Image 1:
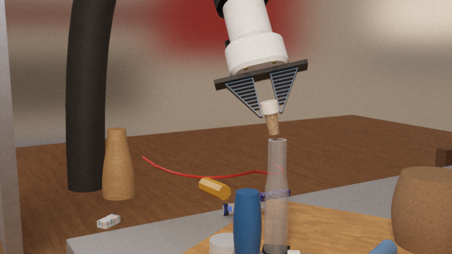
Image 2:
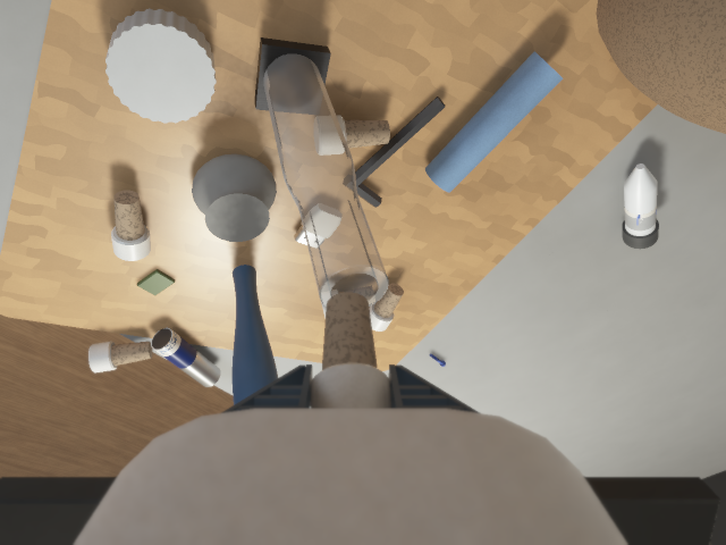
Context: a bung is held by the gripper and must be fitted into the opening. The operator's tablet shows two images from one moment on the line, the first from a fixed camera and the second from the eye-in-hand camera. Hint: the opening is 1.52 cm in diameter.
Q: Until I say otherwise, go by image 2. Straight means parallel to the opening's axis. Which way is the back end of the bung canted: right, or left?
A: It's canted left.
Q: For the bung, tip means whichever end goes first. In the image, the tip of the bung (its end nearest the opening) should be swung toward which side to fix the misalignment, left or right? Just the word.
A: left
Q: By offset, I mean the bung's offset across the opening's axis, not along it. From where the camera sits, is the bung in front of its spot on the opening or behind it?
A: in front
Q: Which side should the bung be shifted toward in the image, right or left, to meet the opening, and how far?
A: Right, 3.3 mm
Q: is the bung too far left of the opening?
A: yes
